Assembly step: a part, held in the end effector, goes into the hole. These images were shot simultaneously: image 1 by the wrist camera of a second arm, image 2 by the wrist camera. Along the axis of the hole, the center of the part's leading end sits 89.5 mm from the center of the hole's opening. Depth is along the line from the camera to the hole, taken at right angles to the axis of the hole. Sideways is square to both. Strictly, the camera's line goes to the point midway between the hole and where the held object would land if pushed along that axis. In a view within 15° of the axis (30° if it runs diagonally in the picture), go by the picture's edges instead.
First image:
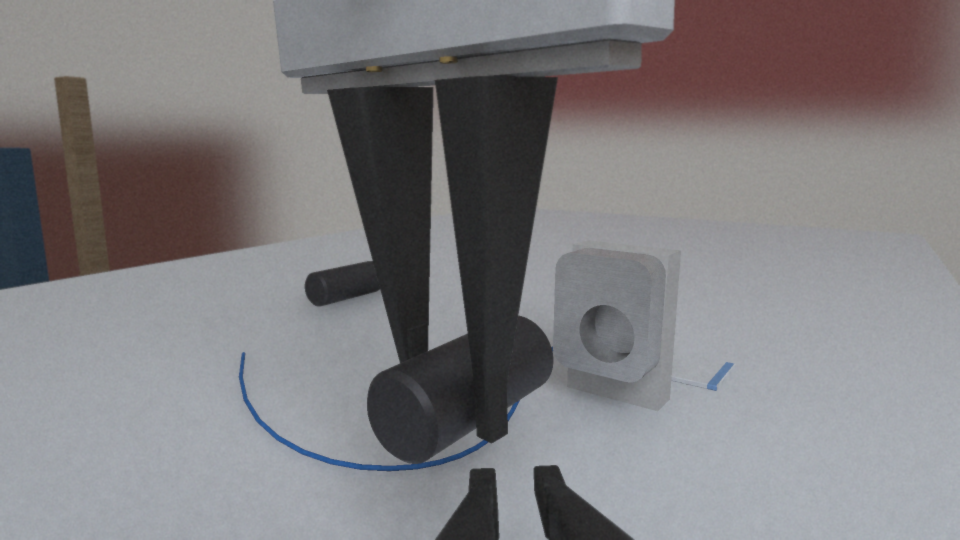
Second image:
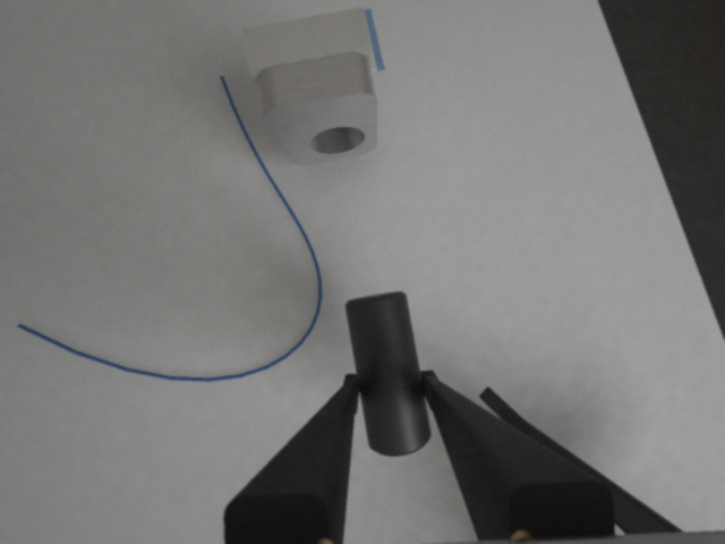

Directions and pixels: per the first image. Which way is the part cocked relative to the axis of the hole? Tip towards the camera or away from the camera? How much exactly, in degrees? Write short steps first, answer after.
Tip at (522, 351)
50 mm back along its center line: (441, 395)
If it were straight, that would be at (442, 391)
The difference has a component of 3.3 px away from the camera
At about 2.11 px/mm, that's 3.3 / 2.11 = 1.6 mm
Its back end leans asin(1.6 / 50) = 2° that way, so its tip points towards the camera
So: towards, 2 deg
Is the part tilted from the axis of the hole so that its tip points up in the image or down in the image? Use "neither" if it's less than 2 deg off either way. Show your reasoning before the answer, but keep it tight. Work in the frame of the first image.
Tip at (522, 351)
50 mm back along its center line: (441, 395)
If it were straight, that would be at (442, 391)
The difference has a component of 3.0 px down in the image
At about 3.0 px/mm, that's 3.0 / 3.0 = 1.0 mm
Its back end leans asin(1.0 / 50) = 1° that way, so its tip points up in the image
So: neither
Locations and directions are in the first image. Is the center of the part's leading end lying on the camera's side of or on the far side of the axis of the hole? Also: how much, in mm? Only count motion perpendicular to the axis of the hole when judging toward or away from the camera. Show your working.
The first image: tip at (522, 351), hole at (606, 334)
The second image: tip at (374, 295), hole at (337, 141)
Let g be the gap along the axis, d the offset away from the first image's camera, and s the offset downward in the first image
s ≈ -11.0 mm
In the first image it looks 32.1 mm out along the axis: 0.49 g + 0.87 d + 0.03 s = 32.1
In the second image it looks 73.2 mm out along the axis: 0.9 g + 0.26 d + 0.35 s = 73.2
Solving: g = 89.4 mm, d = -13.1 mm
So: camera's side, 13.1 mm
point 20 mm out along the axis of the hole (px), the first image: (589, 343)
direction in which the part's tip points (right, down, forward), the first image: [0.60, -0.19, 0.78]
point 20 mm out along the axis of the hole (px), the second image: (344, 175)
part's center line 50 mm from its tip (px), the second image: (392, 397)
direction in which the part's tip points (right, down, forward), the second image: [-0.17, -0.98, 0.05]
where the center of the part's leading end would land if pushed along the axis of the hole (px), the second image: (342, 125)
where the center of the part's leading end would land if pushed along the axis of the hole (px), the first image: (615, 304)
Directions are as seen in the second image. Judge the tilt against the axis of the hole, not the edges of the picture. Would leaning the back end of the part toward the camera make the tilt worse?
No
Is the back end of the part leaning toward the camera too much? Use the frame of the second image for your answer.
No
